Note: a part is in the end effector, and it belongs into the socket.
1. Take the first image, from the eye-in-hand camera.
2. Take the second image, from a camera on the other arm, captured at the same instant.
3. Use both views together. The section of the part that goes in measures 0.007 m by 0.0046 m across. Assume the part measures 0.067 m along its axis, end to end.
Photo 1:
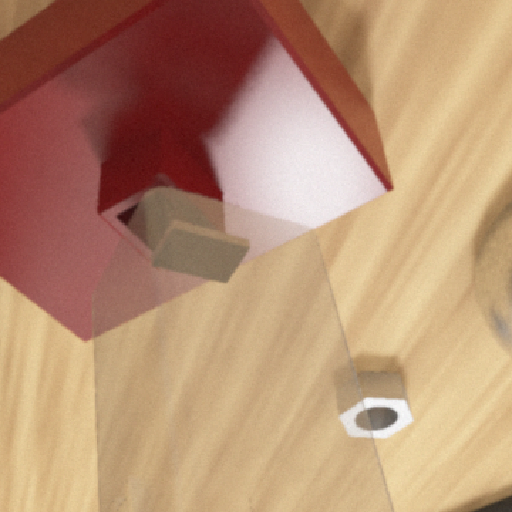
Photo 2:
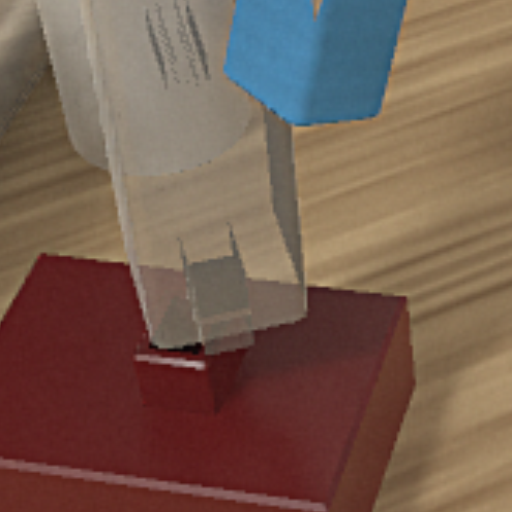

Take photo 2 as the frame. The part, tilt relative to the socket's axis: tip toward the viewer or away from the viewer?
Away

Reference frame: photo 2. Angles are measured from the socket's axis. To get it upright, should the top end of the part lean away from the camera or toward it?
away
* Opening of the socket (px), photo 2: (185, 324)
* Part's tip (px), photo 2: (221, 325)
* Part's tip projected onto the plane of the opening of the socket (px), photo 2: (222, 328)
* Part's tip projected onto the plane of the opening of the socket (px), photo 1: (194, 210)
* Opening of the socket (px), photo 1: (162, 228)
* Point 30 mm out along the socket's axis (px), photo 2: (129, 59)

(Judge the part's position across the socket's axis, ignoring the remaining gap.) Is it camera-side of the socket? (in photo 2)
Yes.
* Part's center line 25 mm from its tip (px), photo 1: (231, 462)

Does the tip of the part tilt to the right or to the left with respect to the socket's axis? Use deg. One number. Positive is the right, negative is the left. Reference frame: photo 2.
-2

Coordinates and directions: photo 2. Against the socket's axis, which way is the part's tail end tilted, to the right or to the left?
Right
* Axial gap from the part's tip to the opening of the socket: 0.5 mm
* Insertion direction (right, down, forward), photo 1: [-0.03, -0.74, 0.67]

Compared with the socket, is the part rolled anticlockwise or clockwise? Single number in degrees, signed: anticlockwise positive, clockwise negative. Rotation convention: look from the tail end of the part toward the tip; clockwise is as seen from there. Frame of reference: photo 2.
30

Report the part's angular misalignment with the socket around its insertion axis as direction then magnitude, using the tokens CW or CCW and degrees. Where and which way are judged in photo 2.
CCW 30
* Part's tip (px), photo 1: (194, 214)
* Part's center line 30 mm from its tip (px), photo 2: (187, 74)

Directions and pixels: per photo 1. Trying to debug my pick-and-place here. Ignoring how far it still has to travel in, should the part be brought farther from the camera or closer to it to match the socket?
Farther

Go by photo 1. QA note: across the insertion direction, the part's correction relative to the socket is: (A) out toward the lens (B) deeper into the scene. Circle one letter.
B
